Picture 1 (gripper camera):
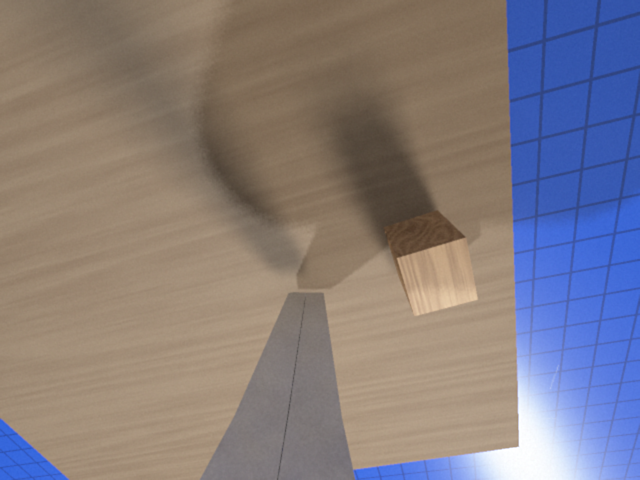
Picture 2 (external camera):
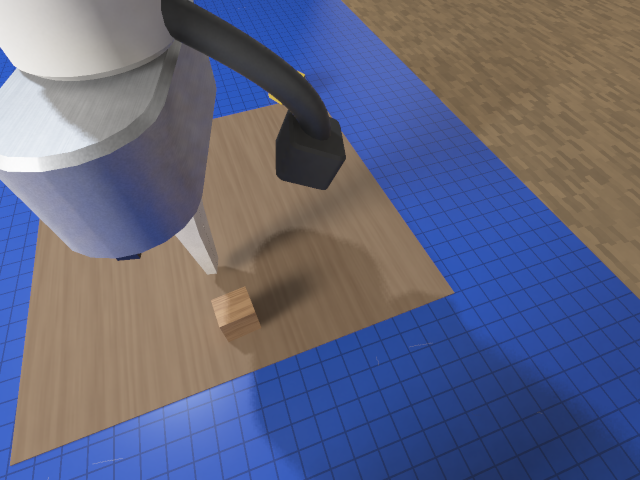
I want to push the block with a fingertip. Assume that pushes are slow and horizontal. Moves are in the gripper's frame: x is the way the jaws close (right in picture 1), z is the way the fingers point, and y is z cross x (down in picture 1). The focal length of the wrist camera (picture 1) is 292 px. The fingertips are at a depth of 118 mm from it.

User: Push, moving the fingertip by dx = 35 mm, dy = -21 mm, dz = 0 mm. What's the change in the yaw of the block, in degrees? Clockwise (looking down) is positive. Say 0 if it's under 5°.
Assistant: 19
